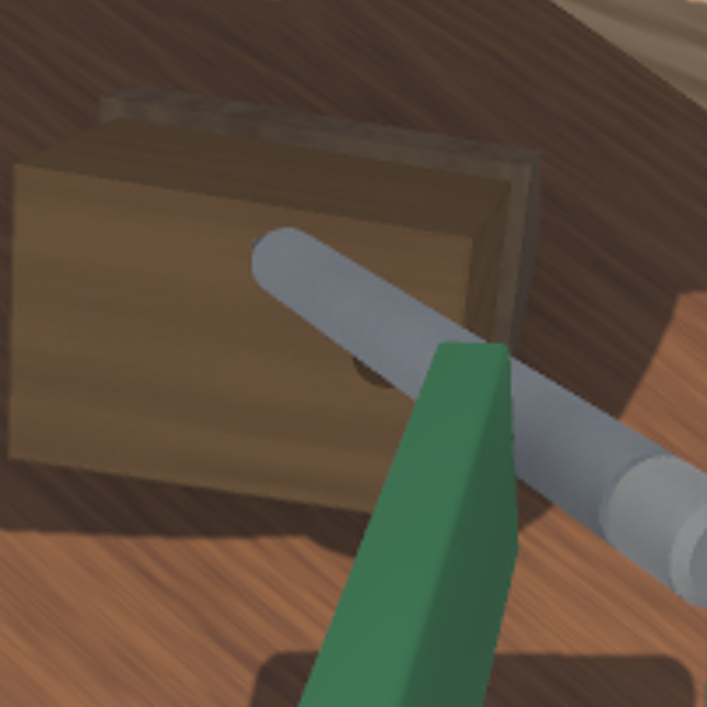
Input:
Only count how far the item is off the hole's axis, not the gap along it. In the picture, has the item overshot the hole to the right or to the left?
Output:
It has overshot to the left.
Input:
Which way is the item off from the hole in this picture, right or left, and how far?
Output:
Left, 13.7 mm
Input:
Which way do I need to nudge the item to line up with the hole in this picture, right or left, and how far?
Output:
Right, 13.7 mm
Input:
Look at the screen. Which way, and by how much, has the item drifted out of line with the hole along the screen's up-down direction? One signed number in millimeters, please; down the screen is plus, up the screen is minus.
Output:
-17.5 mm
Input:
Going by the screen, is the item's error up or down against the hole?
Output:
The error is up on the screen.
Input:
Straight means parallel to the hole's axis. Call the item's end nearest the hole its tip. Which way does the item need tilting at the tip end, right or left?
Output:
Right
